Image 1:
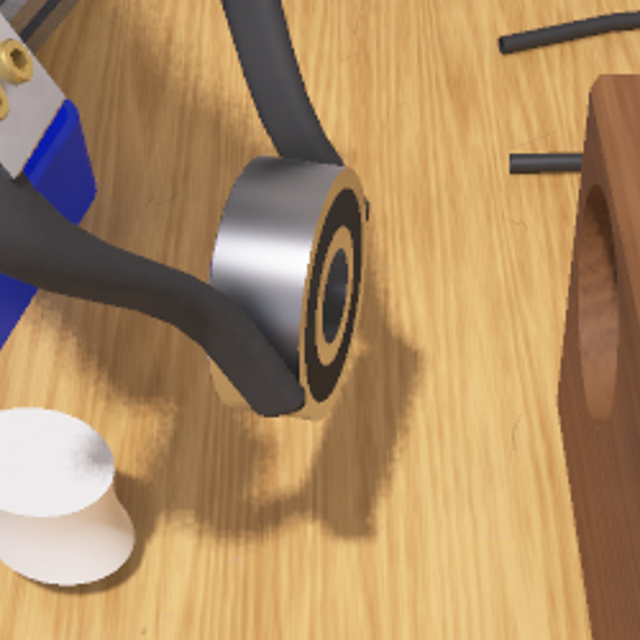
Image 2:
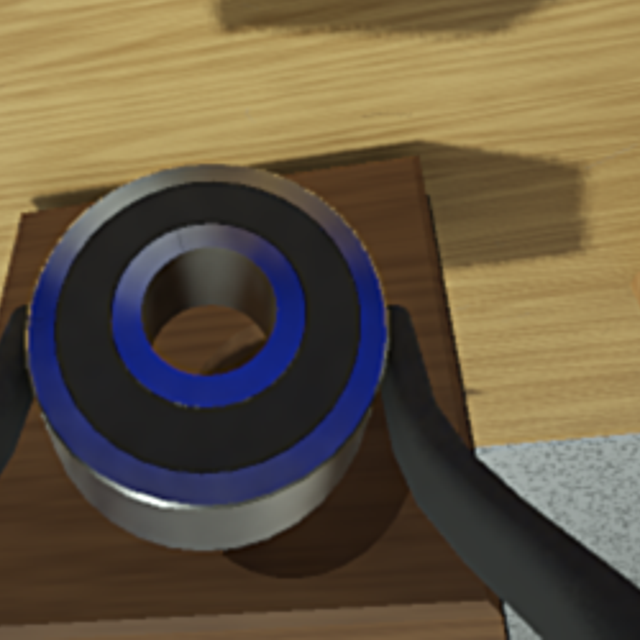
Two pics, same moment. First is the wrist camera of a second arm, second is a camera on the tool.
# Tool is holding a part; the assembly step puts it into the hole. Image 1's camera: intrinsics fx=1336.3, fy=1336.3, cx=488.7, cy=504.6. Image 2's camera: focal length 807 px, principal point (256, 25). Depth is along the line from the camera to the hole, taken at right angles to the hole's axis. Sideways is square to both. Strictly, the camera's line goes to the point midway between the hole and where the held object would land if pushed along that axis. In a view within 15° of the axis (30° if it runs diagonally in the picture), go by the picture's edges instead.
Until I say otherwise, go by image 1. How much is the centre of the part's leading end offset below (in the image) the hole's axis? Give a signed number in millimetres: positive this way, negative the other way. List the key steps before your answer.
Leading end at (335, 296), hole at (596, 310)
Gap along the axis ≈ 45.6 mm
Pushed straight in, it lands at (601, 288)
Its miss has a component of 21.0 px toward the top of the picture
Scale that way ≈ 5.79 px/mm
Offset = 21.0 / 5.79 = 3.6 mm
Answer: -3.6
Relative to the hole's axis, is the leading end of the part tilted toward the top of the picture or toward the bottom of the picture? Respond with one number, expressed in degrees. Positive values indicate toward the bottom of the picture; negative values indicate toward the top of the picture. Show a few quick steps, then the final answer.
Leading end at (335, 296)
10 mm back along its center line: (278, 287)
If it were straight, that would be at (275, 298)
The difference has a component of 10.6 px toward the top of the picture
At about 5.97 px/mm, that's 10.6 / 5.97 = 1.8 mm
Its back end leans asin(1.8 / 10) = 10° that way, so its leading end points toward the bottom of the picture
Answer: +10
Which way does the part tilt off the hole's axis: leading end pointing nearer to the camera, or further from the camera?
nearer
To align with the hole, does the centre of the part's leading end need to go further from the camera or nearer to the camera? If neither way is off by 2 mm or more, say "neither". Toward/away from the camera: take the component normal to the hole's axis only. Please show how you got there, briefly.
Image 1: leading end at (335, 296), hole at (596, 310)
Image 2: leading end at (210, 362), hole at (293, 431)
Let g be the gap along the axis, d the offset away from image 1's camera, and s the offset downward in image 1
s ≈ -3.6 mm
In image 1 it looks 44.1 mm out along the axis: 0.99 g + 0.16 d = 44.1
In image 2 it looks -4.8 mm across the axis (right is positive): 0.97 d - 0.24 s = -4.8
Solving: g = 45.5 mm, d = -5.8 mm
Answer: further
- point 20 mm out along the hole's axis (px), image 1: (483, 313)
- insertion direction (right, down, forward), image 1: [1.00, -0.04, 0.07]
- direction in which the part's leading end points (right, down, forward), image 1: [0.98, 0.17, -0.10]
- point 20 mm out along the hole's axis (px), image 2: (267, 386)
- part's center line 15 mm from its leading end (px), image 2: (209, 308)
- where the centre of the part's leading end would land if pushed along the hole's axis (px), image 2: (283, 474)
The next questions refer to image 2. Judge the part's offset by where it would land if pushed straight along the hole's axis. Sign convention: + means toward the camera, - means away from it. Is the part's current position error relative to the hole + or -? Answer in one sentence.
The error is +.
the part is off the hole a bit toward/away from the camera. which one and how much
toward, 4.7 mm
